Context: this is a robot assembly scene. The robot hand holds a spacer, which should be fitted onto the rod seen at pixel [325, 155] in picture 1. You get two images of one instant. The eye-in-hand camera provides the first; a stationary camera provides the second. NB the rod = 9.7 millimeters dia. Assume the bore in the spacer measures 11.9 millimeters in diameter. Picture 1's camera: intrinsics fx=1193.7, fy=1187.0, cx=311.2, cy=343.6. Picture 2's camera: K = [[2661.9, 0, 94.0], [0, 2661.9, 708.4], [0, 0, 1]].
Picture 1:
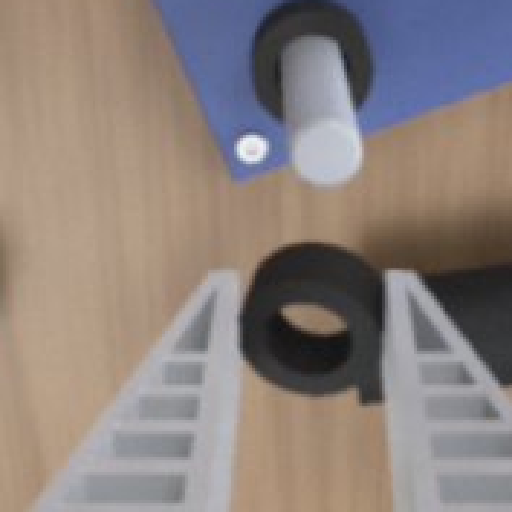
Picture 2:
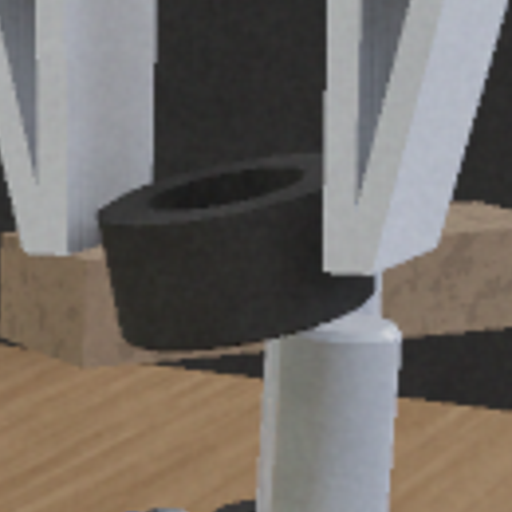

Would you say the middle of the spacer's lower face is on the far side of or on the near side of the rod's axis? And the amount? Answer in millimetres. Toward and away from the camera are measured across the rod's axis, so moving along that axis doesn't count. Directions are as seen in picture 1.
Far side, 19 mm
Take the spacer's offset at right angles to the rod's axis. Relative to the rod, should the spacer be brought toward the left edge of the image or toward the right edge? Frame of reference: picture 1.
It should be brought toward the right edge.
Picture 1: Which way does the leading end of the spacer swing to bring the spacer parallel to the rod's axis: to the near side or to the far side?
Far side
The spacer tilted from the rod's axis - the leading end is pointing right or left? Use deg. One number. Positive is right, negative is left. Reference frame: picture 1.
13
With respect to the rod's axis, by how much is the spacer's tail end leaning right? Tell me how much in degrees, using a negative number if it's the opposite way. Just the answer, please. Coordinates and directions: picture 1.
-13
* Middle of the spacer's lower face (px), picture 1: (318, 299)
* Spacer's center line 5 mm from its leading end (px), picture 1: (313, 320)
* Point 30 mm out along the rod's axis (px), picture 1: (340, 258)
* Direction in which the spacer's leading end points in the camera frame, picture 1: [0.16, -0.61, 0.77]
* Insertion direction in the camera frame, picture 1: [-0.05, -0.52, 0.86]
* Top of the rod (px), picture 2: (341, 321)
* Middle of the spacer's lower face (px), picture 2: (248, 313)
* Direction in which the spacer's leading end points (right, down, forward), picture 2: [0.20, 0.91, 0.36]
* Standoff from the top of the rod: 4 mm
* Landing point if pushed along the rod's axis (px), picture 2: (245, 363)
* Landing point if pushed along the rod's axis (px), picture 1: (317, 285)
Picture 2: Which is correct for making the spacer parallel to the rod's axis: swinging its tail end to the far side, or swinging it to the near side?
Far side
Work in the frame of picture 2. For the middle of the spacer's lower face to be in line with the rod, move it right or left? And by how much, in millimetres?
Right, 7 mm
